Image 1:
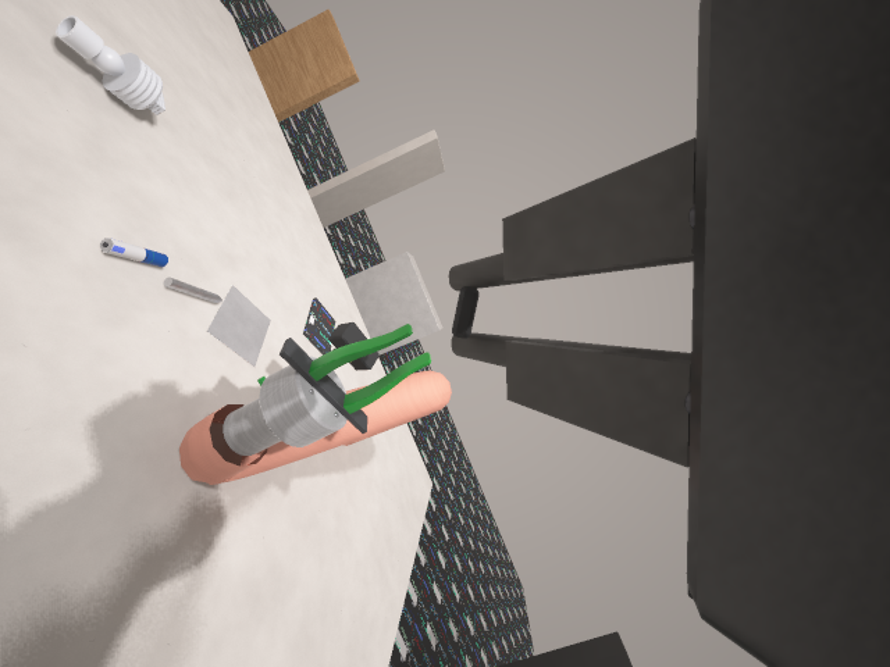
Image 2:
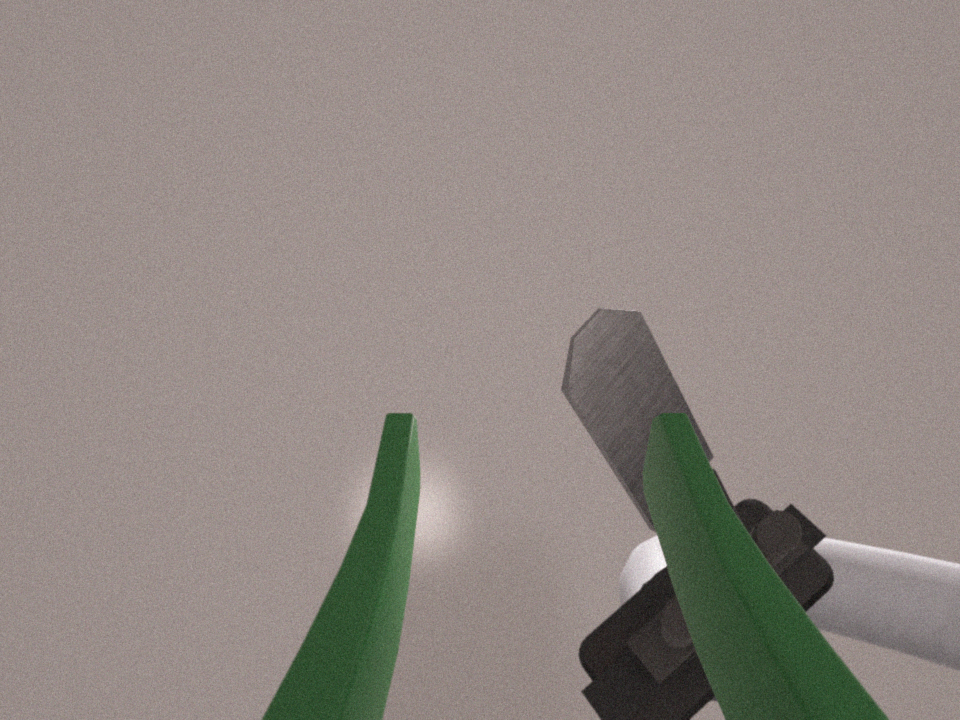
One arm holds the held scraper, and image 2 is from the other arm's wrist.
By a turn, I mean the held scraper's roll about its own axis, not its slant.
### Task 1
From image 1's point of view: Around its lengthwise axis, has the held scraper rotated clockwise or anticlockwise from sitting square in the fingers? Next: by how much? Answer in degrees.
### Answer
14 degrees clockwise

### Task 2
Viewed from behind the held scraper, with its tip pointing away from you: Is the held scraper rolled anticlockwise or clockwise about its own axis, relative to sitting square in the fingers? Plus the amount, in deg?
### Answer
14 degrees clockwise
